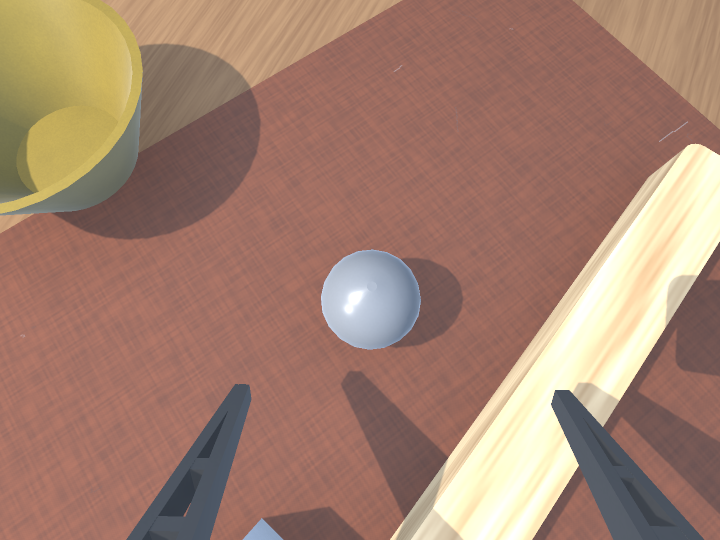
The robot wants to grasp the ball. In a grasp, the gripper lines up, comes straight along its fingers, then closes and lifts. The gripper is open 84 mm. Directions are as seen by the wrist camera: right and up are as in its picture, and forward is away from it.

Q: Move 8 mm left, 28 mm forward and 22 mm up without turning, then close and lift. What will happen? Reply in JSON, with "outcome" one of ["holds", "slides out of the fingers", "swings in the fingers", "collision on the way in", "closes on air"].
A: {"outcome": "holds"}

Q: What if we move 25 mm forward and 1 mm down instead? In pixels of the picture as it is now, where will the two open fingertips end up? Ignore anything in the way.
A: (269, 374) and (519, 379)

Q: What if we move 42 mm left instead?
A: (99, 391) and (401, 397)

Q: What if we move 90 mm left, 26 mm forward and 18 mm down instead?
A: (1, 422) and (250, 427)
